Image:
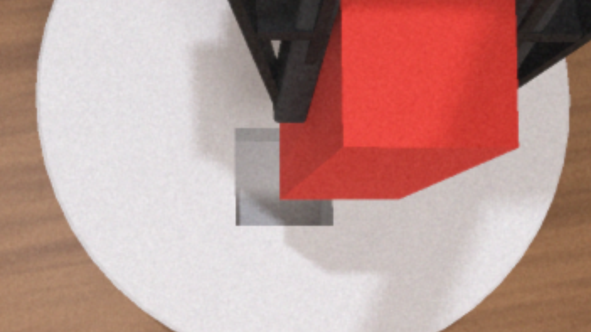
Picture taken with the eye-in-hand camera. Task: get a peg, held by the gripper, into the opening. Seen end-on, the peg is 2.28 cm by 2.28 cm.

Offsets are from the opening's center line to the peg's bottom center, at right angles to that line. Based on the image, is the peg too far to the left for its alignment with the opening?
No
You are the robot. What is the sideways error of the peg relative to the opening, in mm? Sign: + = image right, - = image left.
+4 mm
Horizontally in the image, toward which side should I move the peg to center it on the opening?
The left.
